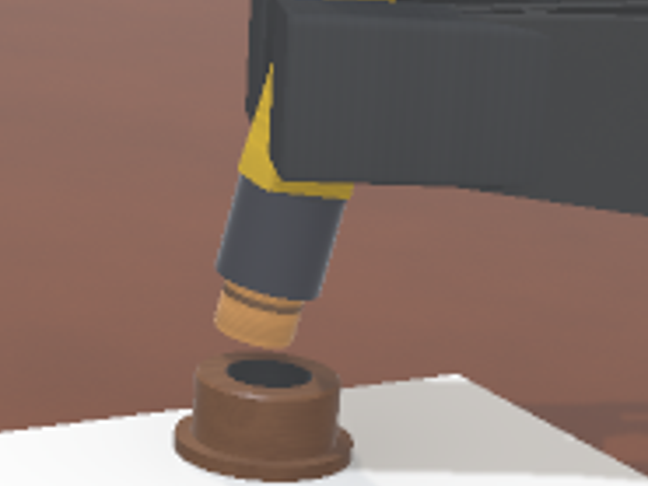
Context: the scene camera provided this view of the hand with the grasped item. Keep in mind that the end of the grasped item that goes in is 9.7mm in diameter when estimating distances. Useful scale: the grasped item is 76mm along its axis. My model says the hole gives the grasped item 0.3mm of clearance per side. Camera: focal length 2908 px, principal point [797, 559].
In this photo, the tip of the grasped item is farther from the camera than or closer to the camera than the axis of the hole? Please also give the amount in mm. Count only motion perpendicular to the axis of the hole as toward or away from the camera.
6.1 mm farther

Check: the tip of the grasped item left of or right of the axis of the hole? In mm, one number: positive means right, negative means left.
-2.2

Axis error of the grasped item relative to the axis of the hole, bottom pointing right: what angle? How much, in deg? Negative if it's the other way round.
-11

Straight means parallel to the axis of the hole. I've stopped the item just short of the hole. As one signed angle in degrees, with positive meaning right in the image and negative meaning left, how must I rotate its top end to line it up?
-11°
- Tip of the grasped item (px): [252, 332]
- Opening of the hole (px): [269, 373]
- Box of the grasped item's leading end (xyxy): [215, 317, 290, 348]
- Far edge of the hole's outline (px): [269, 359]
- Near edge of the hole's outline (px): [268, 387]
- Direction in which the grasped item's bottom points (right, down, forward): [-0.31, 0.90, 0.32]
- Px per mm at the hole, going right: 8.5
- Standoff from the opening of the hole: 2.9 mm
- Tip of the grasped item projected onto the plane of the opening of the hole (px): [251, 355]
